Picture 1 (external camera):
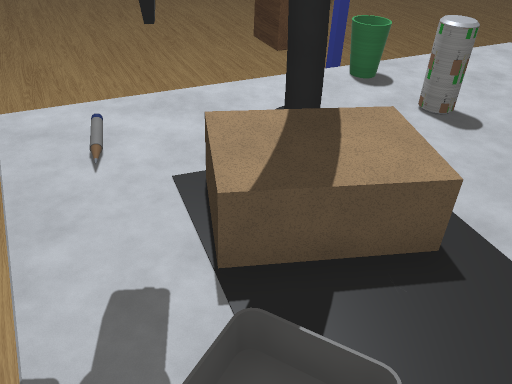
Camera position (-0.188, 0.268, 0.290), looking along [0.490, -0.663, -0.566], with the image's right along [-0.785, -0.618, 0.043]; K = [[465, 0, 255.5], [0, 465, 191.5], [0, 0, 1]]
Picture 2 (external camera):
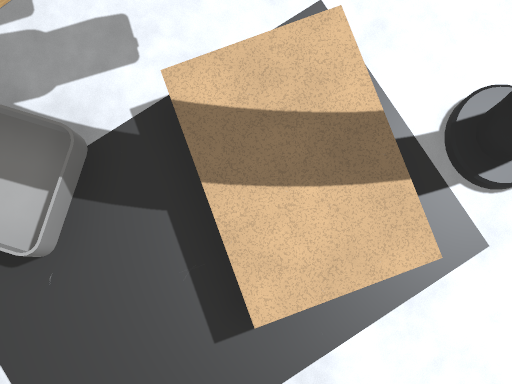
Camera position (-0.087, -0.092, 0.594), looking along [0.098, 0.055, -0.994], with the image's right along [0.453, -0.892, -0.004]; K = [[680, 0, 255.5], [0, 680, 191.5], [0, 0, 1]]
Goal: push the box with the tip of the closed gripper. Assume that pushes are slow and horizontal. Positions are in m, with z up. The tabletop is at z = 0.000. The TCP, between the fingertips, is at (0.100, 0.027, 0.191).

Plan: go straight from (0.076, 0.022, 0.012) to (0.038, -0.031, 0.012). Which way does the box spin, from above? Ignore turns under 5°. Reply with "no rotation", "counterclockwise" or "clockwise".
no rotation
